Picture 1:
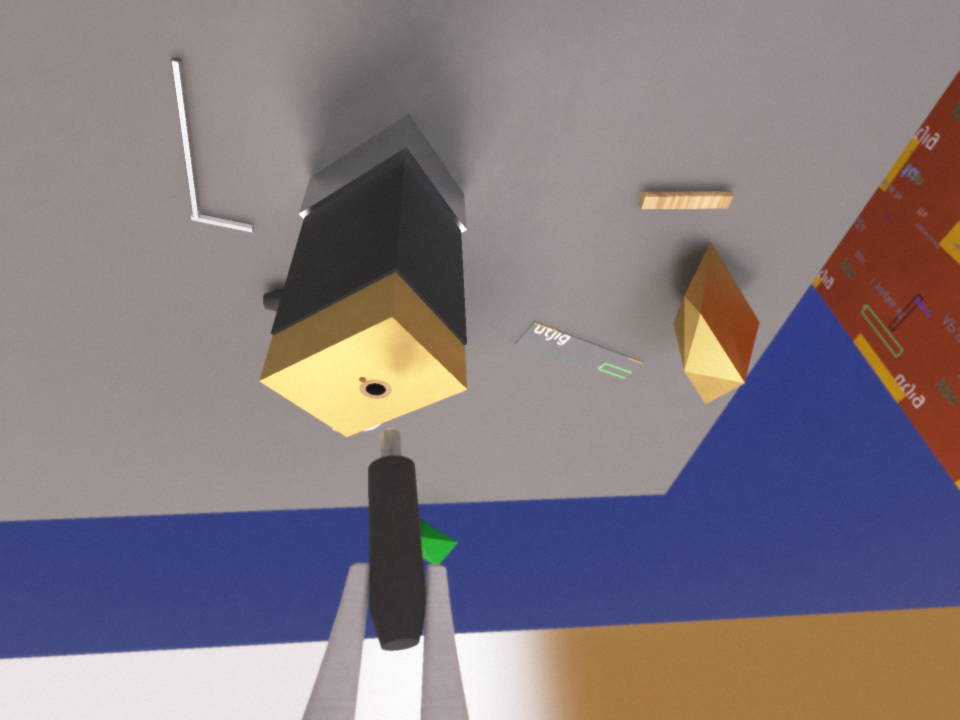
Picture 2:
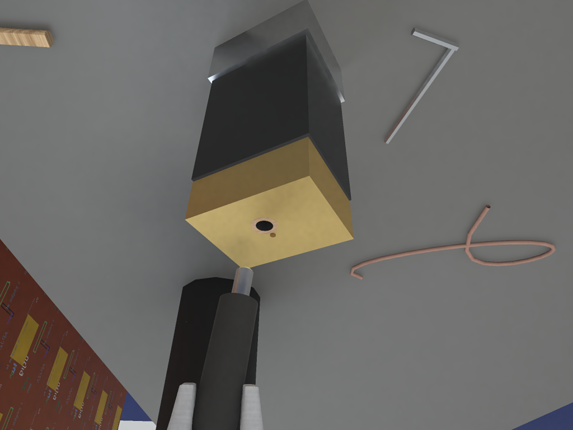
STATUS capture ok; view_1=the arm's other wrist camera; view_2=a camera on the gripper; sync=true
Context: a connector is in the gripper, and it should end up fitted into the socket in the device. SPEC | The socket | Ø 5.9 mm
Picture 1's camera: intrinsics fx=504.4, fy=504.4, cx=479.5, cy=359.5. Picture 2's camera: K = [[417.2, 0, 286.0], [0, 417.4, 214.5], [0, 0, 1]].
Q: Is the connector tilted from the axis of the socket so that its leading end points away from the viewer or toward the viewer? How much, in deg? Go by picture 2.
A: toward, 3.2°
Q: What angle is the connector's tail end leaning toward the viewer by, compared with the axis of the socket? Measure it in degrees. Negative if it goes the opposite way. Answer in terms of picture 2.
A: -3.2
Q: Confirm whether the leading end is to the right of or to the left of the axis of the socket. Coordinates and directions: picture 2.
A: left
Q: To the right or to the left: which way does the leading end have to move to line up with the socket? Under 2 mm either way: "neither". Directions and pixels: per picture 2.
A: right
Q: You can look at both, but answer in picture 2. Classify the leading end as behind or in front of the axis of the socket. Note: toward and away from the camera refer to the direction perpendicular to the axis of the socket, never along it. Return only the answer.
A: behind
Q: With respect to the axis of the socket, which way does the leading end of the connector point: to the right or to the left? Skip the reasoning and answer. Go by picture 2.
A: right
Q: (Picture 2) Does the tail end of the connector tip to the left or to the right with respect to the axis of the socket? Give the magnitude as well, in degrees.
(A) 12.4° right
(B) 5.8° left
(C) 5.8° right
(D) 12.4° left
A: B
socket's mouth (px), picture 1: (375, 389)
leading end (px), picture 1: (390, 432)
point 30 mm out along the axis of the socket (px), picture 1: (366, 484)
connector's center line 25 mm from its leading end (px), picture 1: (394, 520)
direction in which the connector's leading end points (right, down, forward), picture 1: [-0.16, -0.72, 0.67]
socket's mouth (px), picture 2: (264, 225)
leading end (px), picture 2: (245, 269)
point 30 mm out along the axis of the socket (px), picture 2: (259, 307)
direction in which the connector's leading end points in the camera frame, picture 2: [0.12, -0.81, 0.58]
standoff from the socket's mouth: 16.1 mm
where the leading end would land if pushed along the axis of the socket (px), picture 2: (248, 228)
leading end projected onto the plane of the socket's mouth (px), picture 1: (393, 384)
